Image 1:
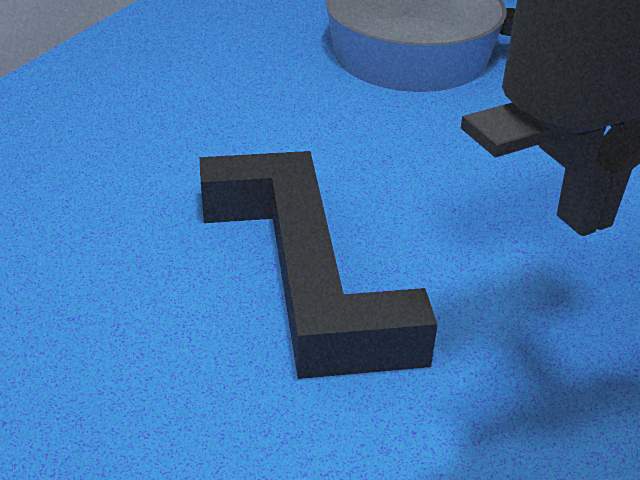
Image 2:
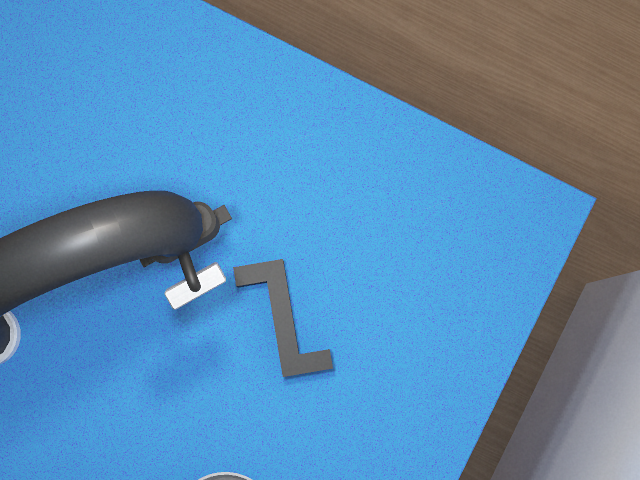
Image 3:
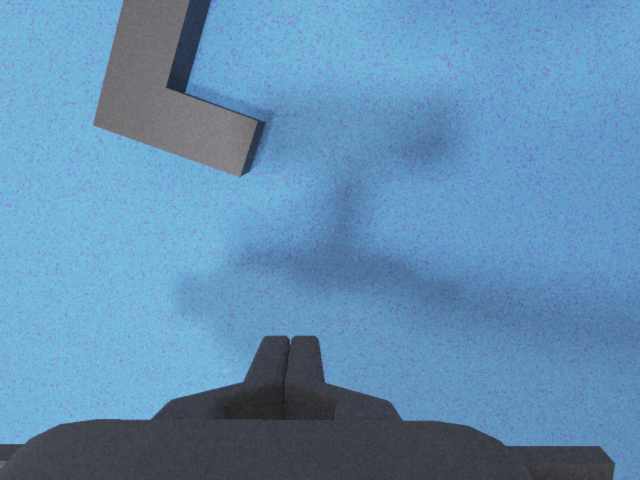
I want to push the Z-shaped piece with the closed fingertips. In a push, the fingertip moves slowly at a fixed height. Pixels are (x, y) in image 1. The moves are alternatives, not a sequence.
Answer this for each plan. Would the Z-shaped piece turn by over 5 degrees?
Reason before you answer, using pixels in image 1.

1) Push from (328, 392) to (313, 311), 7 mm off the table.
Center of mass: (304, 252)
The line of the push goes through the center of mass.
That leaves almost no lever to turn it.
Answer: No.

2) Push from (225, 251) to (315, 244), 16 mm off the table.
Center of mass: (304, 252)
Looking along the push, its line passes 7 mm left of the center of mass.
Pushing on the left turns it clockwise.
Answer: Yes.

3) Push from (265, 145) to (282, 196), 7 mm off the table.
Center of mass: (304, 252)
The line of the push goes through the center of mass.
That leaves almost no lever to turn it.
Answer: No.
